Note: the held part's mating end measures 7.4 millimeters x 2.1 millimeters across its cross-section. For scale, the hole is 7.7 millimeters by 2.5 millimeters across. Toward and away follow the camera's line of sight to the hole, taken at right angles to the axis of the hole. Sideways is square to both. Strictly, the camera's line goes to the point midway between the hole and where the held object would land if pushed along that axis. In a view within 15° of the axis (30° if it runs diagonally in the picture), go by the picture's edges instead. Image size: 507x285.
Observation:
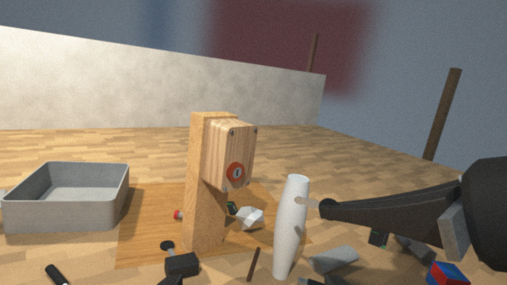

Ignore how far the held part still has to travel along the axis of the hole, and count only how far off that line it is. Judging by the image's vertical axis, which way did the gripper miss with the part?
Up
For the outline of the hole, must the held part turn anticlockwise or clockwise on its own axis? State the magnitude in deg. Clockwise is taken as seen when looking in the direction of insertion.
Hard to tell from this view: probably between 36° clockwise and 20° anticlockwise. A closer look or another angle would help.
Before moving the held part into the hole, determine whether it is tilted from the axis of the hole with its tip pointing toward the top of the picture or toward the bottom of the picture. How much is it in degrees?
10° down
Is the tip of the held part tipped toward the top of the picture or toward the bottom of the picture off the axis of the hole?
Down
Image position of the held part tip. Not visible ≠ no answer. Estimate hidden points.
x=294, y=199
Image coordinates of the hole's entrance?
x=237, y=172
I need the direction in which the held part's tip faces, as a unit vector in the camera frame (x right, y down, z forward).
[-0.76, -0.12, 0.64]
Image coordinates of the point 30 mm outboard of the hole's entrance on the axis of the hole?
x=256, y=182
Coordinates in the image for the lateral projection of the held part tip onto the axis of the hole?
x=294, y=202
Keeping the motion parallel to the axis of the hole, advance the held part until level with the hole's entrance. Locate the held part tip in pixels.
x=237, y=169
